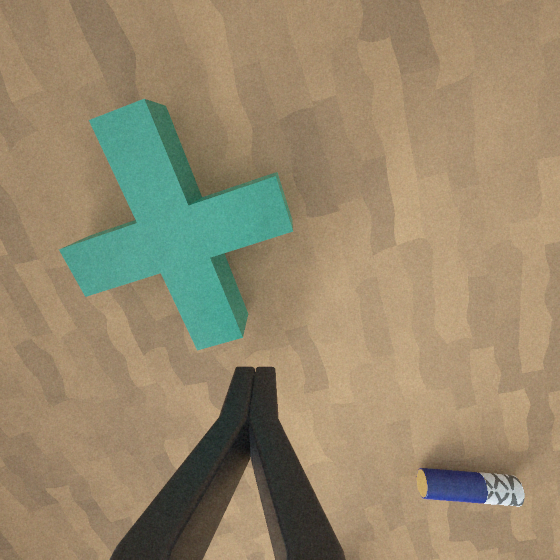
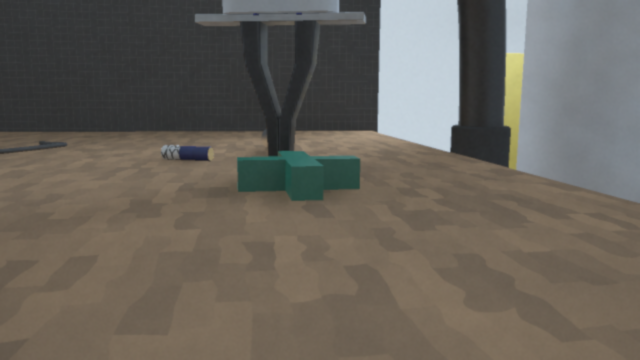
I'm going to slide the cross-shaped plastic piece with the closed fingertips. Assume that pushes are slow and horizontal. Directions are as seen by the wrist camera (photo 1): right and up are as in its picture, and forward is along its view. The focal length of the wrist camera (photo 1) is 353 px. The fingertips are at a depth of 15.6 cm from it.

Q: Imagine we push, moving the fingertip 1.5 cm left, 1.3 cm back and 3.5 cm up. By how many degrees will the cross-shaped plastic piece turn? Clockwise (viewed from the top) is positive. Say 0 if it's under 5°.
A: 0

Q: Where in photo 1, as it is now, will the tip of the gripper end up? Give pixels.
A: (218, 312)

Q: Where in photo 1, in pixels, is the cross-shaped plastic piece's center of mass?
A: (182, 233)

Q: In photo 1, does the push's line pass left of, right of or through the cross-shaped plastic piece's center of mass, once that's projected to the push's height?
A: Through it

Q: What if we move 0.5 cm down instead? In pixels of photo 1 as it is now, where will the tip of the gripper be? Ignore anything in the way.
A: (255, 399)
